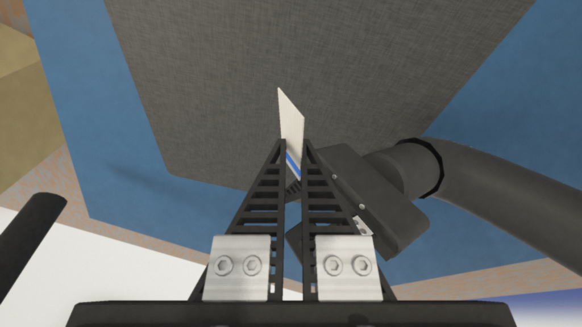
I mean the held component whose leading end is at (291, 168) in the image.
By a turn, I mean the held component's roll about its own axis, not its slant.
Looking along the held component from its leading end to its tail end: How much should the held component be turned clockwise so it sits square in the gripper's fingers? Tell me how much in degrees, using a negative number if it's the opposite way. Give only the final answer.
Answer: -32
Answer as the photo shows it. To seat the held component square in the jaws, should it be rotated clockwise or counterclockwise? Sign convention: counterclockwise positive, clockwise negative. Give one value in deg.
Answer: -32
